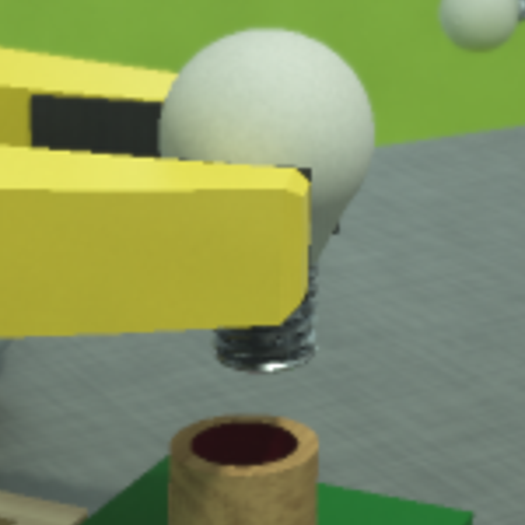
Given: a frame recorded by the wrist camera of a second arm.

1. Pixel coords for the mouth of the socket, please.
(244, 443)
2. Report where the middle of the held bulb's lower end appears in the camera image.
(263, 354)
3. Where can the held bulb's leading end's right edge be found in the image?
(314, 353)
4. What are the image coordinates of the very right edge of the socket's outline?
(298, 442)
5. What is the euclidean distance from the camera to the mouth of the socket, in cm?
23.0 cm
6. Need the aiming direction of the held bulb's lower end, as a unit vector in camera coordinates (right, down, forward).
[-0.07, 0.96, 0.26]
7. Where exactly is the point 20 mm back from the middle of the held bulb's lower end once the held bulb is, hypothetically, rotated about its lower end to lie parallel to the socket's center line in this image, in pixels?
(267, 188)
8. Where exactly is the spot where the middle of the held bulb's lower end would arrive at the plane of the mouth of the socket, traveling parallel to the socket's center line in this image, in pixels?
(261, 444)
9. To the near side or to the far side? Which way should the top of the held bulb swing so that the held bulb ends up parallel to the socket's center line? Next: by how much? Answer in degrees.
far side, 1 deg
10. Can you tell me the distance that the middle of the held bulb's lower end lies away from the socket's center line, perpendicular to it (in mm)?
2.0 mm
